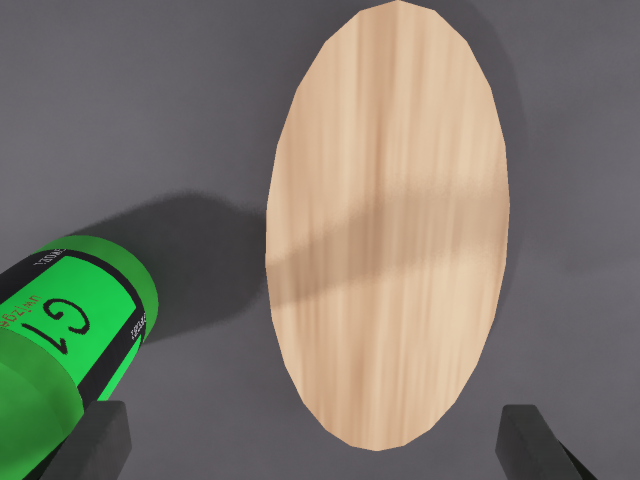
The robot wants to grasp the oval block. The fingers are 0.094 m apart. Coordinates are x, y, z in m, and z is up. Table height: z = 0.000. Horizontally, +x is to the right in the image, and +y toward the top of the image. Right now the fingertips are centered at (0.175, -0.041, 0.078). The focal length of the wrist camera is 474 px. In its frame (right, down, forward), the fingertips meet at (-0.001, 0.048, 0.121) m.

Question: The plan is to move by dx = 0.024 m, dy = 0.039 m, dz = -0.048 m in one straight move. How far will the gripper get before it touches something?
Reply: All the way

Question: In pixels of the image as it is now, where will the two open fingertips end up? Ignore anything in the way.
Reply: (244, 220) and (536, 223)

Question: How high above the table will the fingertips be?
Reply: 0.030 m
